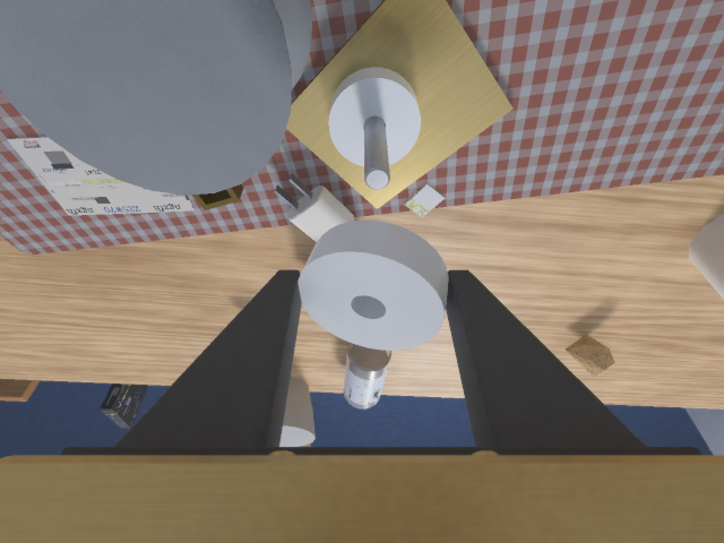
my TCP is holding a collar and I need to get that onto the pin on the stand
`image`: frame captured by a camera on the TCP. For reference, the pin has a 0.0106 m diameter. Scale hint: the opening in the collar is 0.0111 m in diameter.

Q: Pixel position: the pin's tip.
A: (377, 179)
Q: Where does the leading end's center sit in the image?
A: (378, 274)
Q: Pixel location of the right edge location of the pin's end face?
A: (388, 179)
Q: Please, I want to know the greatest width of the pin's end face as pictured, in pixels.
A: 22
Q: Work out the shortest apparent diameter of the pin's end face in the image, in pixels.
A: 18
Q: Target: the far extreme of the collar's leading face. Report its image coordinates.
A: (379, 316)
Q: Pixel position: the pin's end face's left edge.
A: (366, 180)
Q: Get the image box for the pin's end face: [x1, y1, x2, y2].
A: [366, 170, 388, 188]
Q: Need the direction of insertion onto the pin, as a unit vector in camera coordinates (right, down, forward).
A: [0.00, -0.73, 0.68]
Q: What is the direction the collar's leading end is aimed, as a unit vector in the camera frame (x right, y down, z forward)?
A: [0.25, -0.70, 0.67]
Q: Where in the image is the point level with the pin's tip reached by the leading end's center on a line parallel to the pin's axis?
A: (374, 191)
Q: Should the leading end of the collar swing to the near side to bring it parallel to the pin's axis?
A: yes
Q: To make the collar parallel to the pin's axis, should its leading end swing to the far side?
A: no
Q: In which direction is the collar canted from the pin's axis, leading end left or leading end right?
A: right
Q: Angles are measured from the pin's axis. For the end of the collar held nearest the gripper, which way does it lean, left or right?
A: left
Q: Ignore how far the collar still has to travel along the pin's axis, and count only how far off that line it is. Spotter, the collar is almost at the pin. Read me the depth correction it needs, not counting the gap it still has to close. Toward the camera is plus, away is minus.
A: +5.7 mm
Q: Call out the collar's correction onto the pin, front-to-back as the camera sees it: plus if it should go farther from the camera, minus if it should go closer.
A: -5.7 mm
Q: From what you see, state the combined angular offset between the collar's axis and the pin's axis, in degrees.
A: 14.3
